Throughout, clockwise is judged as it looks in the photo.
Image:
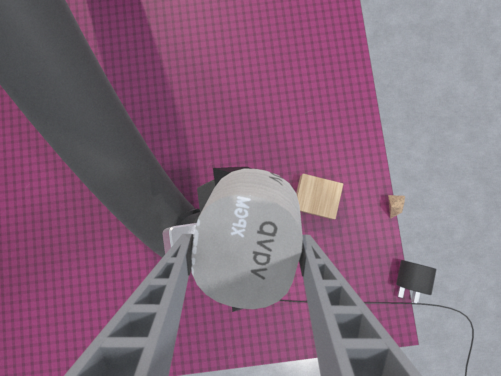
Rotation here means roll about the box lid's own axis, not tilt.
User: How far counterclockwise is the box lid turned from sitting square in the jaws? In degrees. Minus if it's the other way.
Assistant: -9
